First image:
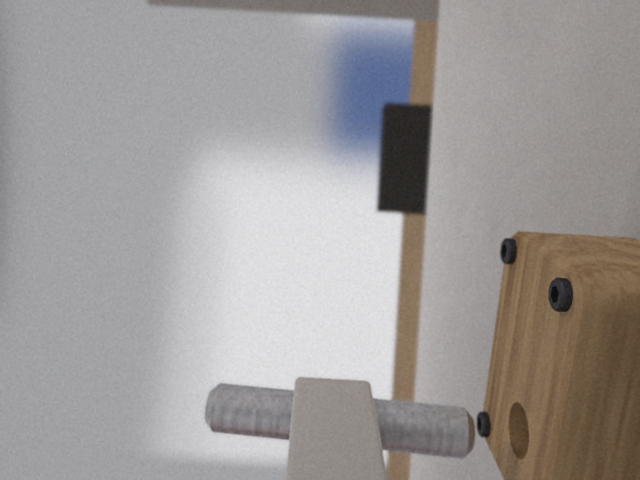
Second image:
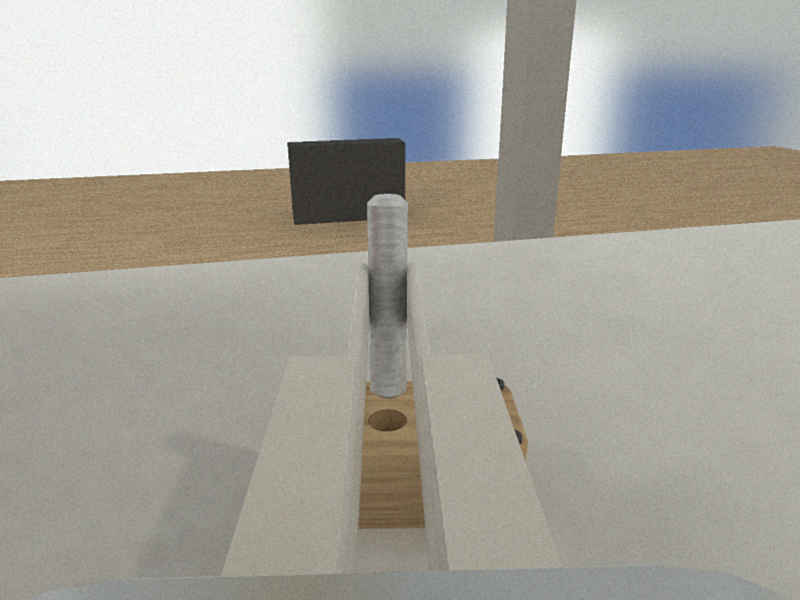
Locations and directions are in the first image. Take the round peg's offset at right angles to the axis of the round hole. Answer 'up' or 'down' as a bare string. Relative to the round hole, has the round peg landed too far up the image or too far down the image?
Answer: down
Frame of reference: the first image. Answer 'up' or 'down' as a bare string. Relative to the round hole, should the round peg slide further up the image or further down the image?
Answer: up
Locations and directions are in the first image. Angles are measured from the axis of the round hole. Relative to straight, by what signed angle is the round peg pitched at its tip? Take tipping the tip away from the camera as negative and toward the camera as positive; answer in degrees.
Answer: +3°
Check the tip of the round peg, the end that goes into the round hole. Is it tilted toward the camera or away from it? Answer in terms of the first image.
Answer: Toward the camera
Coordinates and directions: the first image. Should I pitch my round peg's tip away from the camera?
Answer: Yes.
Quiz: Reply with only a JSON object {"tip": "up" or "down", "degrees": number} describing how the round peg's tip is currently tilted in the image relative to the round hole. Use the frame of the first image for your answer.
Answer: {"tip": "down", "degrees": 3}
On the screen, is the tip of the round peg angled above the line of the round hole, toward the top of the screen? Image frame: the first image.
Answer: No
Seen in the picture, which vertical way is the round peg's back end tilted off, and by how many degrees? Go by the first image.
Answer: Up, 3°
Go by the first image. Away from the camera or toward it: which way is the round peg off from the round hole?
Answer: toward
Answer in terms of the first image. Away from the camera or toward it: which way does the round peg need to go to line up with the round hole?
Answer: away
